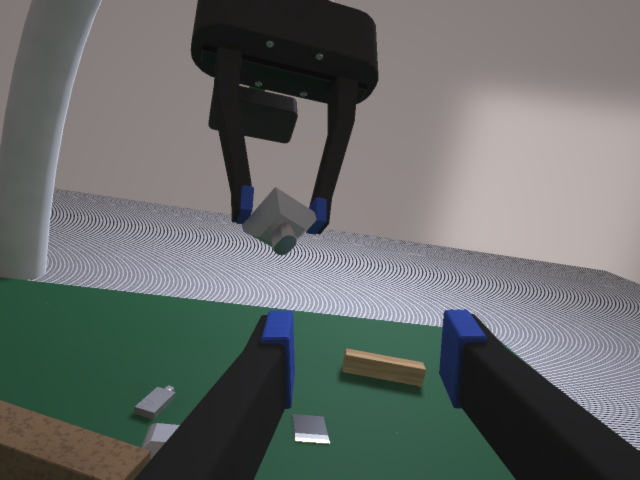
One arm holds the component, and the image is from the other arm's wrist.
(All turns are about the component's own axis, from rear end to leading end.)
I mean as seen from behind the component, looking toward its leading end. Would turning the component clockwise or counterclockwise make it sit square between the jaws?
clockwise
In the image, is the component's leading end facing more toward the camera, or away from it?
toward
